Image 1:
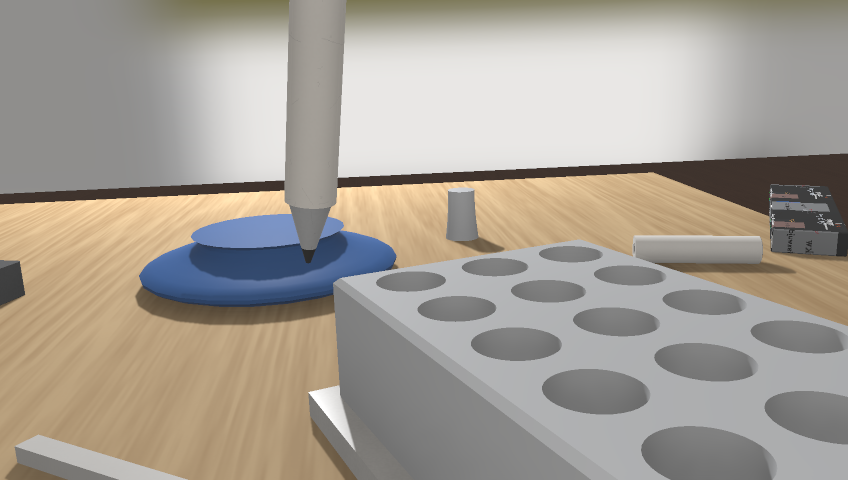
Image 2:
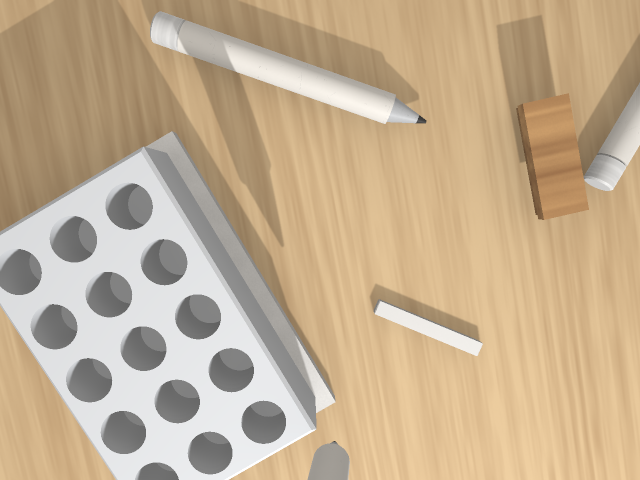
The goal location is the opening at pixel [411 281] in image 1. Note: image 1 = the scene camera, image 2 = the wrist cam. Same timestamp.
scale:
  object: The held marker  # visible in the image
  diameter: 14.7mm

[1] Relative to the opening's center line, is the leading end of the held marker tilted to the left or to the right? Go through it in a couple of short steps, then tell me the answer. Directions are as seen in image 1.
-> Leading end at [308, 262]
50 mm back along its center line: [314, 90]
If it were straight, that would be at [295, 88]
The difference has a component of 19.9 px to the right
At about 3.69 px/mm, that's 19.9 / 3.69 = 5.4 mm
Its tail end leans asin(5.4 / 50) = 6° that way, so its leading end points to the left
=> Left
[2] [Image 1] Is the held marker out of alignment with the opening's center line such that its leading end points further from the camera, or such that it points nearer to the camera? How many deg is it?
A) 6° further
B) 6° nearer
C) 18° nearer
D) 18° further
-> A
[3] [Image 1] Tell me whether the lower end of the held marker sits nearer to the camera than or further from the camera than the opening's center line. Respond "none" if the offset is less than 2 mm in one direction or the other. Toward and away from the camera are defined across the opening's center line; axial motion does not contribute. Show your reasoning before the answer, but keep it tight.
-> Image 1: leading end at [308, 262], opening at [411, 281]
Image 2: leading end at [334, 442], opening at [263, 422]
Let g be the gap along the axis, d the offset away from image 1's camera, and s the offset to the right in image 1
s ≈ -28.9 mm
In image 1 it looks 6.7 mm out along the axis: 0.96 g + 0.29 d + 0.02 s = 6.7
In image 2 it looks 3.2 mm out along the axis: 0.43 g + 0.84 d + 0.32 s = 3.2
Solving: g = 3.7 mm, d = 12.9 mm
=> Further
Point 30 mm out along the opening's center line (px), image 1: [406, 174]
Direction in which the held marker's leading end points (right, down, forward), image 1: [-0.08, 0.94, 0.33]
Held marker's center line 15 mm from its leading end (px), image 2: [332, 457]
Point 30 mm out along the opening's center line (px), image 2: [256, 458]
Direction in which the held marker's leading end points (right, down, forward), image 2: [0.10, -0.01, 0.99]
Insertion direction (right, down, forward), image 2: [-0.02, -0.09, 1.00]
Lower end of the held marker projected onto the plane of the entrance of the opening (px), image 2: [334, 438]
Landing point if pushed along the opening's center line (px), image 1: [309, 274]
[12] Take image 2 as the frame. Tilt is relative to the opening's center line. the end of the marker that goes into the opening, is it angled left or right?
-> right
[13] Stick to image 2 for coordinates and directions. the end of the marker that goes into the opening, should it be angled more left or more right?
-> left
